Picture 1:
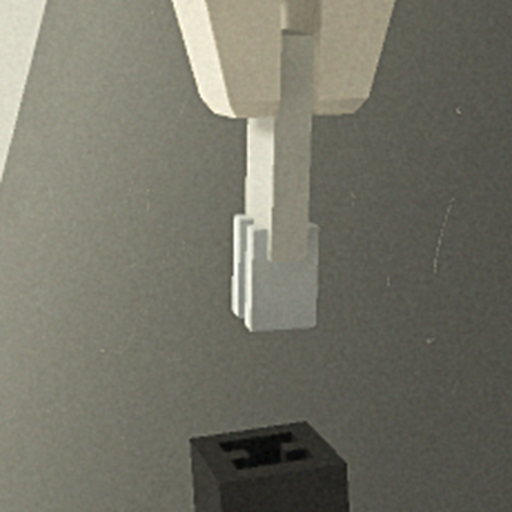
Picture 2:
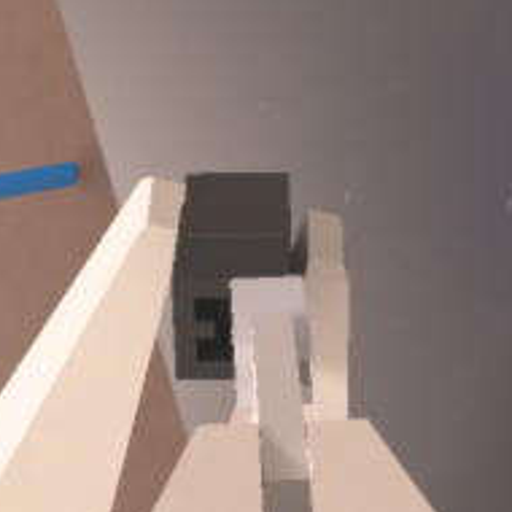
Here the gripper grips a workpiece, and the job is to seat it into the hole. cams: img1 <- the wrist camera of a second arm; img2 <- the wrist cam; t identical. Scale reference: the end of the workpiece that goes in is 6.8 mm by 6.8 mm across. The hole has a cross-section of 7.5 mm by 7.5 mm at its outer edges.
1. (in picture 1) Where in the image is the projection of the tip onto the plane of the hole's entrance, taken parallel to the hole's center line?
(278, 414)
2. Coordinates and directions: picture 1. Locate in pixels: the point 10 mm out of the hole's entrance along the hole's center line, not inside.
(258, 349)
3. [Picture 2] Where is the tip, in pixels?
(267, 306)
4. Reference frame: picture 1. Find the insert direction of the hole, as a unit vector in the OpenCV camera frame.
[0.07, 0.98, 0.17]
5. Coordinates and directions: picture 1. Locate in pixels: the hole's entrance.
(265, 450)
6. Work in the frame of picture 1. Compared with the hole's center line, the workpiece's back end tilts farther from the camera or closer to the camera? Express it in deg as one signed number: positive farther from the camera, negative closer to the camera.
-2
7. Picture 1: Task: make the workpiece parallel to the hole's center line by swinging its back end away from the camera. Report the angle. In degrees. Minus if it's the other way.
+2
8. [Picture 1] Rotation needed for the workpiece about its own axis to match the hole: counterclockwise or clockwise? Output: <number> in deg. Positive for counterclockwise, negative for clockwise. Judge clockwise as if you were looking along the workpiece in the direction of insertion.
0
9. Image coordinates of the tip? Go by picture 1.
(273, 319)
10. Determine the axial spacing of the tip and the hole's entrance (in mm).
10.1 mm
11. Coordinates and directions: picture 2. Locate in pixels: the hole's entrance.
(231, 329)
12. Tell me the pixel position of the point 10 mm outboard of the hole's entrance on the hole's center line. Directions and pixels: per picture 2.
(227, 386)
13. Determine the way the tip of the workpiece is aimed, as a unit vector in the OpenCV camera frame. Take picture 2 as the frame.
[-0.03, -0.37, 0.93]
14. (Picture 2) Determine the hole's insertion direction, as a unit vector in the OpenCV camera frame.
[0.05, -0.32, 0.95]
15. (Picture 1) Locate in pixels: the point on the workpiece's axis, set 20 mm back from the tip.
(278, 124)
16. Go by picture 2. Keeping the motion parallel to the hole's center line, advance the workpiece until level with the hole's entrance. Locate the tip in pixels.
(269, 252)
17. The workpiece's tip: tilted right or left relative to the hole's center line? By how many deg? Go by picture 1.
left, 5°
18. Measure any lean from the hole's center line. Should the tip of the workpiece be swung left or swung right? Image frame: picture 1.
It should be swung right.
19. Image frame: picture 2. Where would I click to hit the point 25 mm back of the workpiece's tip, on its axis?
(285, 490)
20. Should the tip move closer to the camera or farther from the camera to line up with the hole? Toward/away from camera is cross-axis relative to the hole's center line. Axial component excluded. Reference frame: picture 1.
closer
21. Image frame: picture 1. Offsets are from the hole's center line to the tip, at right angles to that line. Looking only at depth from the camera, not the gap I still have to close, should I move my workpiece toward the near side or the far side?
Toward the near side.
